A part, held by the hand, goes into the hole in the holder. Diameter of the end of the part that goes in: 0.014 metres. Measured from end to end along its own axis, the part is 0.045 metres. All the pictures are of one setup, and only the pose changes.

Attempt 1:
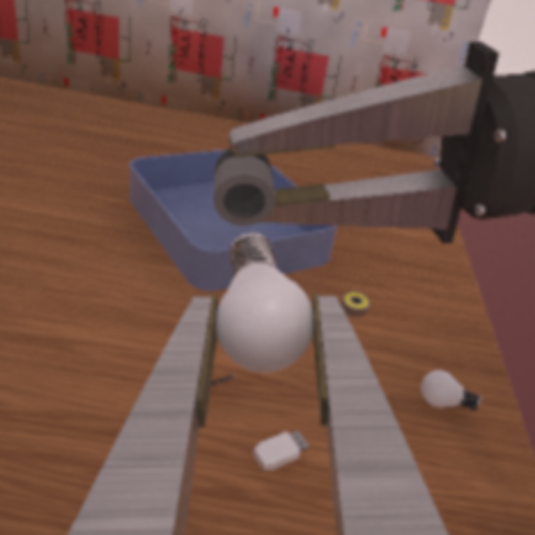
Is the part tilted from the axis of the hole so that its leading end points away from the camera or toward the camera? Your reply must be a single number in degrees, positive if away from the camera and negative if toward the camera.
-7

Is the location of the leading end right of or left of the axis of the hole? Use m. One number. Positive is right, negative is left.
0.0013

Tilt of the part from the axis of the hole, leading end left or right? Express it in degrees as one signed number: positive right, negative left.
-6
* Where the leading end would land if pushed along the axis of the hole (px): (248, 204)
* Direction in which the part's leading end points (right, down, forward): [-0.20, -0.69, 0.69]
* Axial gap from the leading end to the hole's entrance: 0.0259 m

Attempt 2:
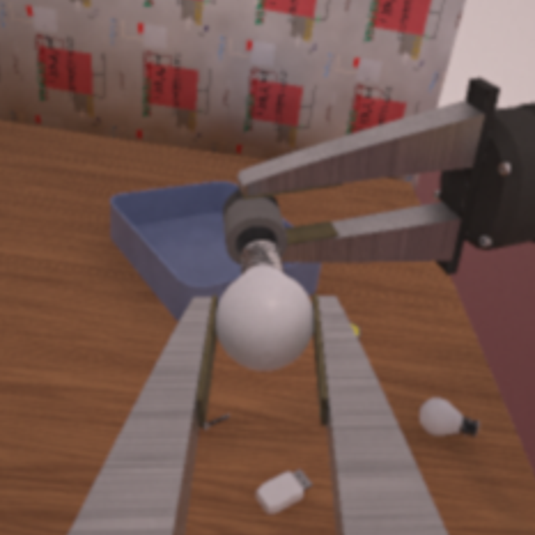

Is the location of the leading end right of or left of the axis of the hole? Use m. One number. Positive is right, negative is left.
0.0007

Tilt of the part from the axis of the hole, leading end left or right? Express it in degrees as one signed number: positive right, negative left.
4
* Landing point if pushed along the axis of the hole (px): (257, 234)
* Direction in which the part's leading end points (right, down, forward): [-0.09, -0.57, 0.82]
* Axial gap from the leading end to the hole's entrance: 0.0136 m

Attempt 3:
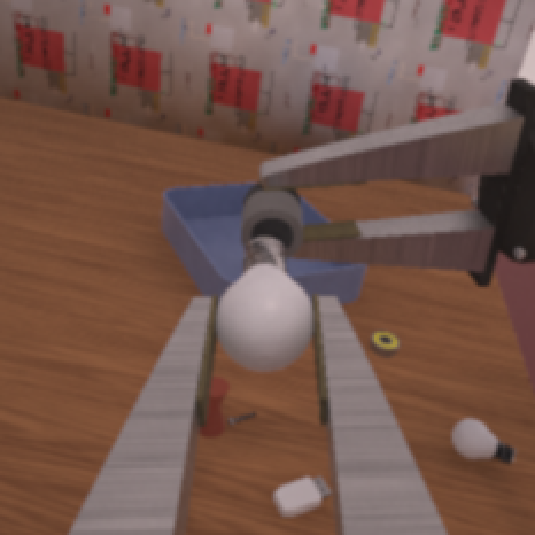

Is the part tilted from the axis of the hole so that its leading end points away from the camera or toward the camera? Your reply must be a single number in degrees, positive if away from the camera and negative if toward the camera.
-5

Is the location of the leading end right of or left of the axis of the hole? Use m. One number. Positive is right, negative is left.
-0.0024

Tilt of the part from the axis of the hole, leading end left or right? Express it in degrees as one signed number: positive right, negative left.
-1
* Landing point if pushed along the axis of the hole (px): (265, 232)
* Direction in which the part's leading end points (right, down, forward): [-0.05, -0.63, 0.78]
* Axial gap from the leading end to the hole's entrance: 0.0120 m

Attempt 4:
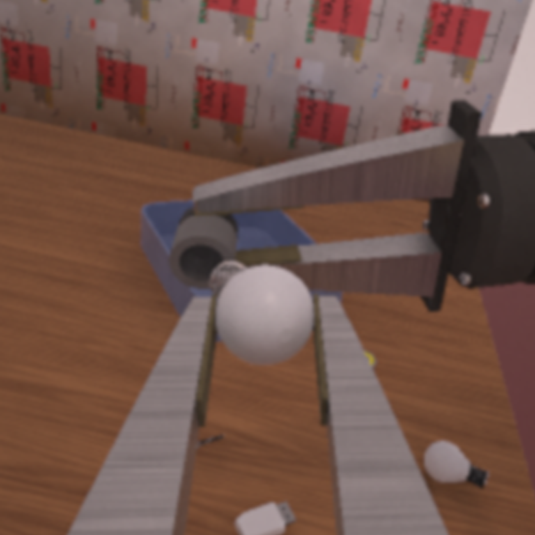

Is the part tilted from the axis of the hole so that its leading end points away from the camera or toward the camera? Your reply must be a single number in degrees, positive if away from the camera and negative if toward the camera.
20

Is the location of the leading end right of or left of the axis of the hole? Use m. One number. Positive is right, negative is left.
0.0098

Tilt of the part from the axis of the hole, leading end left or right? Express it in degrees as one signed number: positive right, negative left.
-21
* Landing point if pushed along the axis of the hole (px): (229, 270)
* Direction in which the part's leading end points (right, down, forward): [-0.45, -0.27, 0.85]
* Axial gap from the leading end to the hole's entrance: 0.0054 m

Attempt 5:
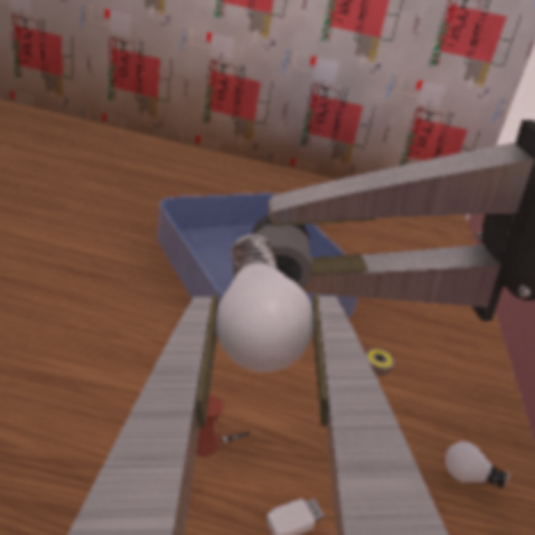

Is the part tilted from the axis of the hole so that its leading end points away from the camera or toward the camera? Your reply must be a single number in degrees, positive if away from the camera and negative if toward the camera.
-8

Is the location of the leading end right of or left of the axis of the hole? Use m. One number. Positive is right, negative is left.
-0.0100

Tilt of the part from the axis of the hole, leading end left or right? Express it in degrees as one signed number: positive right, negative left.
-10
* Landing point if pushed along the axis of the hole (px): (251, 242)
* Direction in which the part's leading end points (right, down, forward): [-0.19, -0.66, 0.72]
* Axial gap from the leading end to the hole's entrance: 0.0046 m

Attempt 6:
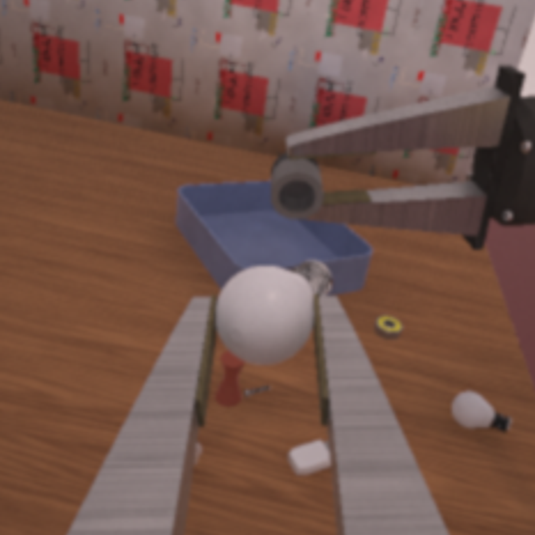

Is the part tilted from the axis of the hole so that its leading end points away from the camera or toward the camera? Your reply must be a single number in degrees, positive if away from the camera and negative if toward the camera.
17

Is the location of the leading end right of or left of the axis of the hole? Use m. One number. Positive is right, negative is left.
0.0041

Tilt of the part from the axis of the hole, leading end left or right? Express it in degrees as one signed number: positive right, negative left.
30
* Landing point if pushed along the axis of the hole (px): (307, 200)
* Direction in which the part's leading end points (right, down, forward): [0.49, -0.28, 0.82]
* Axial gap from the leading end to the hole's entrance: 0.0545 m

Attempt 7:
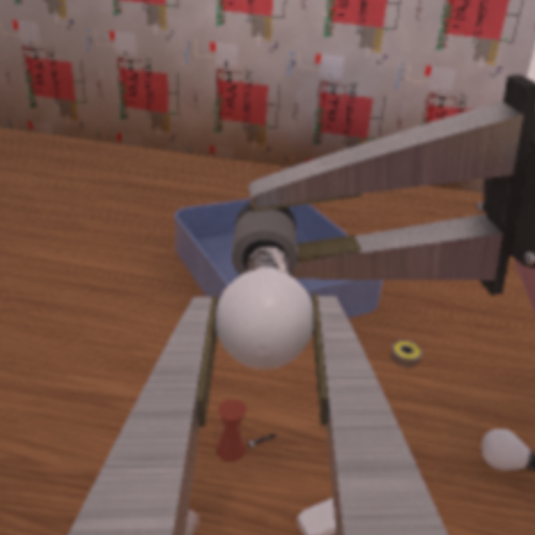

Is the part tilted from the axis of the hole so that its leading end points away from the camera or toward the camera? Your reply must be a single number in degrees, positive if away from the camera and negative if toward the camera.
5

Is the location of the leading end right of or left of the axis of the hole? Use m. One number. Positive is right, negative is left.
0.0014

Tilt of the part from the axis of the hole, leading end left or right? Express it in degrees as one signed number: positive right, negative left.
1
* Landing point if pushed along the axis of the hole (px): (268, 262)
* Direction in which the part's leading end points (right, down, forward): [-0.01, -0.47, 0.88]
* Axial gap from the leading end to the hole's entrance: 0.0011 m

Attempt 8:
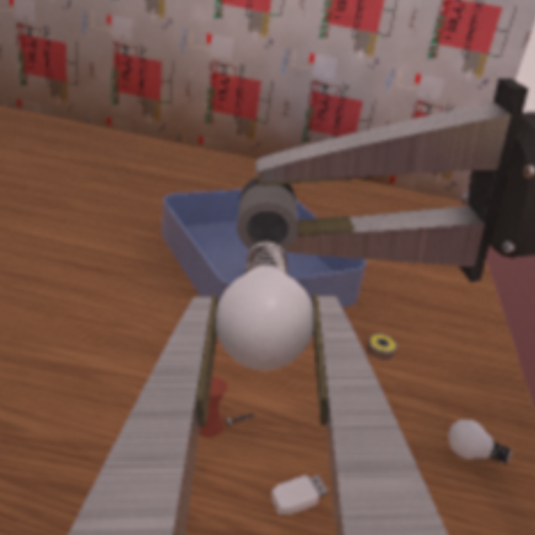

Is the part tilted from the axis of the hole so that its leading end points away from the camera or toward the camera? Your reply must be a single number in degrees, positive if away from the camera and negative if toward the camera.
0

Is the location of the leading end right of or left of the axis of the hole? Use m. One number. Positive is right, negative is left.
0.0000

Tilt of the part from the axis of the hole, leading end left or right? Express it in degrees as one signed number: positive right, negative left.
0
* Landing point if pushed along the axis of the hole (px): (267, 229)
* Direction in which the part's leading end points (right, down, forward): [-0.03, -0.54, 0.84]
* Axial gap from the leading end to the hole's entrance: 0.0189 m
